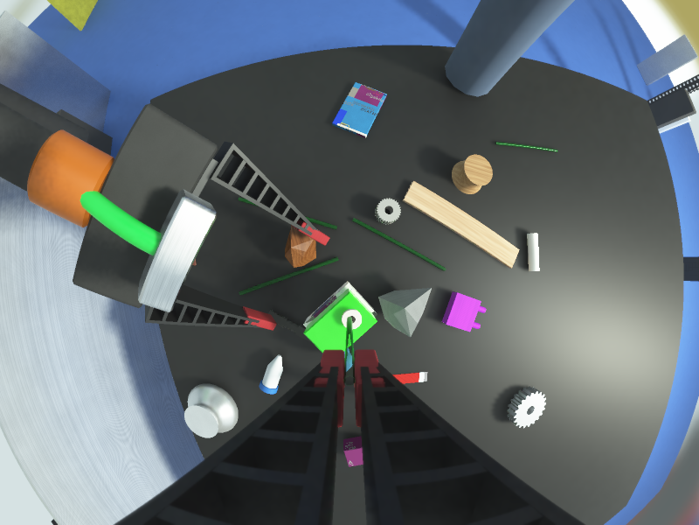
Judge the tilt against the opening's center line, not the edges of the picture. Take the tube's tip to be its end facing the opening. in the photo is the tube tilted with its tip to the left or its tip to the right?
right

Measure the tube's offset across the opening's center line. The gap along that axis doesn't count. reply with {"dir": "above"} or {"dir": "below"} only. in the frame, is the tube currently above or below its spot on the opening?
{"dir": "above"}

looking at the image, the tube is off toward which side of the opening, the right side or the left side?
the left side

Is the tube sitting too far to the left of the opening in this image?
Yes
